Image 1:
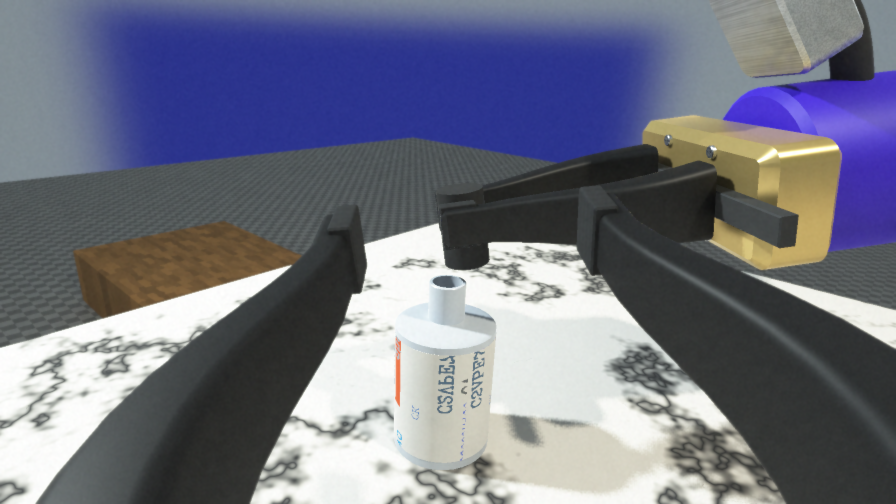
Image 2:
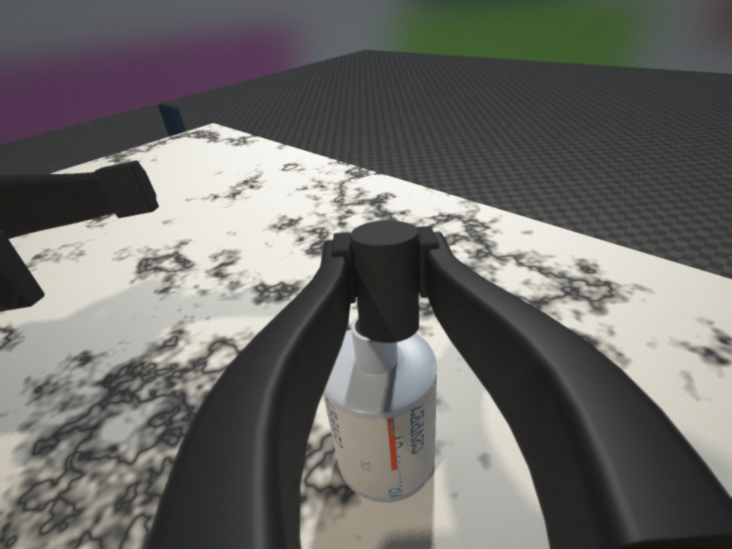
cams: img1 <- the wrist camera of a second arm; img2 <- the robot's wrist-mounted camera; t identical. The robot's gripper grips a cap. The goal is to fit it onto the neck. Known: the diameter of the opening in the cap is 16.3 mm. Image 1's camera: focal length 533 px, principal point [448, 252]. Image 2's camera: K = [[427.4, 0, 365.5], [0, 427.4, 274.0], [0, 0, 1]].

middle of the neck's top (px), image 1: [447, 281]
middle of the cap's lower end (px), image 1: [467, 261]
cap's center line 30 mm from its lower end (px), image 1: [459, 193]
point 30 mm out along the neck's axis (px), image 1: [450, 212]
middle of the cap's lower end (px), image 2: [389, 325]
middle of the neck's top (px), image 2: [373, 324]
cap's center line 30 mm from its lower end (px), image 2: [384, 238]
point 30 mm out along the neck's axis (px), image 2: [366, 251]
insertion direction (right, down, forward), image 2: [0.08, 0.81, 0.59]
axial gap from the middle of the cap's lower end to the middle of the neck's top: 7 mm
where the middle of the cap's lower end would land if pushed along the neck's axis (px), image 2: [390, 341]
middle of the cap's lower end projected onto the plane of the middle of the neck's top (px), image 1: [466, 277]
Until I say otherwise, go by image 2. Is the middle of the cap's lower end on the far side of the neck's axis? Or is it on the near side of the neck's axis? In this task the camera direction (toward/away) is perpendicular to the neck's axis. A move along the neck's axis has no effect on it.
near side
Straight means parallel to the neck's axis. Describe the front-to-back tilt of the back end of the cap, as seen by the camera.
Leaning away from the camera
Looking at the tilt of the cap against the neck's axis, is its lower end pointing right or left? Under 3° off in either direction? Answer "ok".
ok
